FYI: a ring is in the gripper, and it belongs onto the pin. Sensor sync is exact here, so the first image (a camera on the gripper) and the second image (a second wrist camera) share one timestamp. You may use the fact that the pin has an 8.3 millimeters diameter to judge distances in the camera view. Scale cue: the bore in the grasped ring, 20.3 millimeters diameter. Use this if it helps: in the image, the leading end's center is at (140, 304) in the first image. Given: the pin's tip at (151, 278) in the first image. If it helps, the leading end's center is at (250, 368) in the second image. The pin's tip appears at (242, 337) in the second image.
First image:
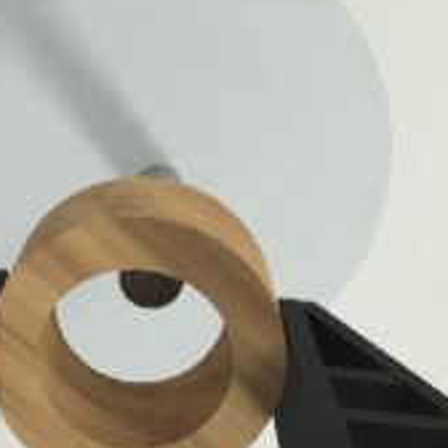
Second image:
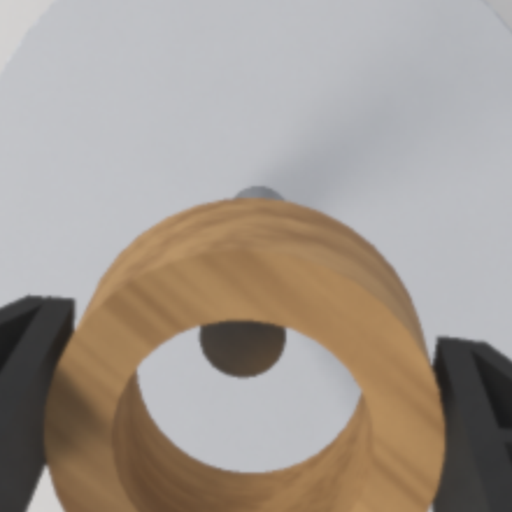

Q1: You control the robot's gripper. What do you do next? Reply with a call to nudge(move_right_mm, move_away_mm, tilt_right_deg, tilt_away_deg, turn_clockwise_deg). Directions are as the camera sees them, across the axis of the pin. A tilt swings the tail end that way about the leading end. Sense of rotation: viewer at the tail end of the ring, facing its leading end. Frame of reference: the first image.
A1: nudge(1.0, -0.3, 0, 0, 0)
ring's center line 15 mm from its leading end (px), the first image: (135, 353)
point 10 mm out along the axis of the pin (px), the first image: (149, 305)
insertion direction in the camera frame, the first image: [0.08, -0.40, 0.91]
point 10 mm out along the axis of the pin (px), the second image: (237, 372)
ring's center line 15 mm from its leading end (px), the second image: (243, 432)
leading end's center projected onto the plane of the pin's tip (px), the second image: (253, 335)
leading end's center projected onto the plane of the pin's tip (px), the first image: (143, 279)
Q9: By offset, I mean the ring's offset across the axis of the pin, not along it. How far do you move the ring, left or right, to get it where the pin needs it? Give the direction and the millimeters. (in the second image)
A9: 1.0 mm left
